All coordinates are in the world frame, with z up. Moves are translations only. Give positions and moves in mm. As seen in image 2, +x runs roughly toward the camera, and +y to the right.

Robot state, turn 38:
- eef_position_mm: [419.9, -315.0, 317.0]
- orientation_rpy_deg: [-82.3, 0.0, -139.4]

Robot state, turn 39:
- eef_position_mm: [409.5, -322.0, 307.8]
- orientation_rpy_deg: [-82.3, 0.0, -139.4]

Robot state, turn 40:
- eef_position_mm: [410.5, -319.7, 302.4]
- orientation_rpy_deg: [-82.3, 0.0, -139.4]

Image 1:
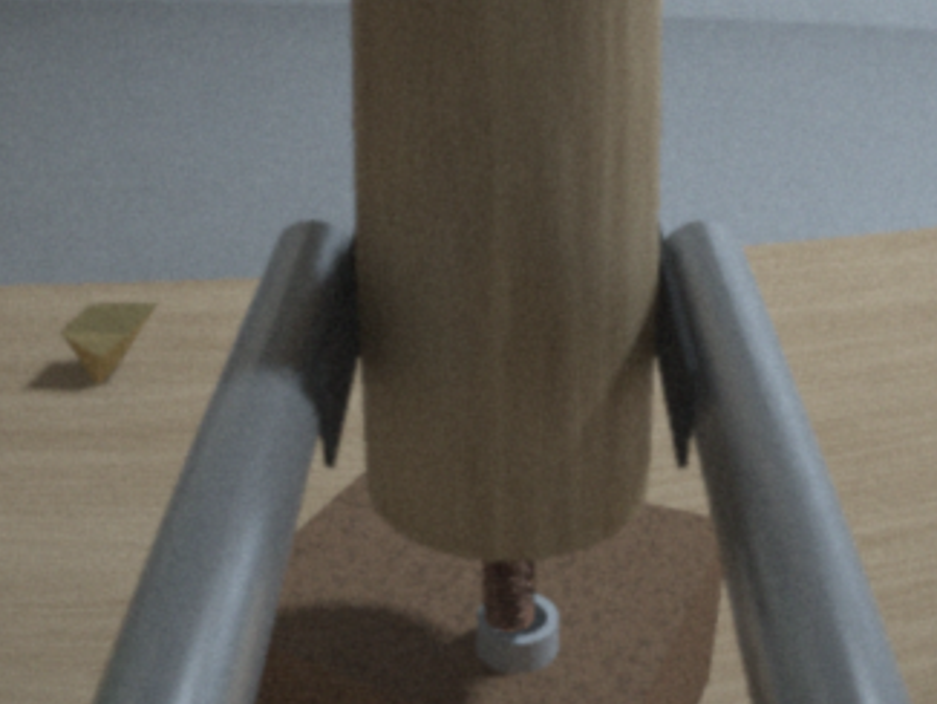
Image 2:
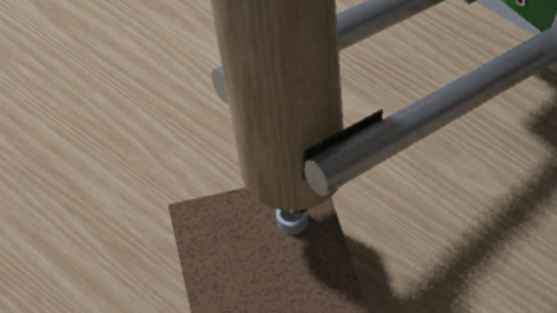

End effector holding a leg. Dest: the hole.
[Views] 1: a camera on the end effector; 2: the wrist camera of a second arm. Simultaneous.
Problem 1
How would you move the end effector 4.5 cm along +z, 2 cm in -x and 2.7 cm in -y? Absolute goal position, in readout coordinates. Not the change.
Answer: [390.5, -346.7, 347.4]
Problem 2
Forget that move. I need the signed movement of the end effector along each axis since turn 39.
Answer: [1.0, 2.3, -5.4]
